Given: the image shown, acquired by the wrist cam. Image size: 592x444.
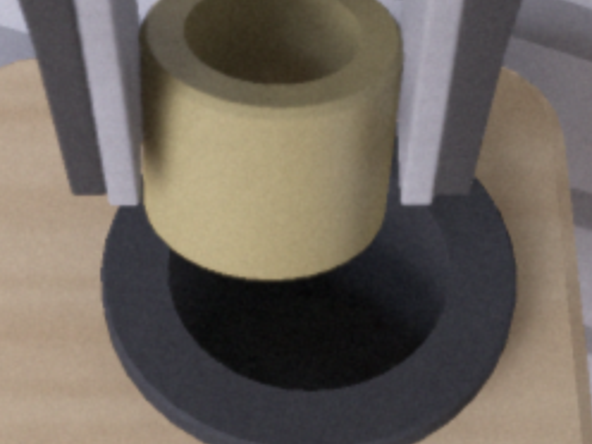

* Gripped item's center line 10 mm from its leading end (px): (270, 86)
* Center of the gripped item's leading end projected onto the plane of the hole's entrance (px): (265, 266)

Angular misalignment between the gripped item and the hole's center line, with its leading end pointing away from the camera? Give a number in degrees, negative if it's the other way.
-14

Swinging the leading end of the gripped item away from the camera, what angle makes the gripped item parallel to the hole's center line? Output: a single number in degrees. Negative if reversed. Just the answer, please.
14

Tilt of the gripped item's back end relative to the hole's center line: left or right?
Right

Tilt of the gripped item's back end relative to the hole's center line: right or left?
Right
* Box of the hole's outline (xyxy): [168, 154, 449, 390]
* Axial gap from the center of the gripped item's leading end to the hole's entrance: 9.5 mm
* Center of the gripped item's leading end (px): (265, 197)
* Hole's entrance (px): (309, 267)
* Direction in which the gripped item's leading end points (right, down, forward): [-0.05, 0.62, 0.78]
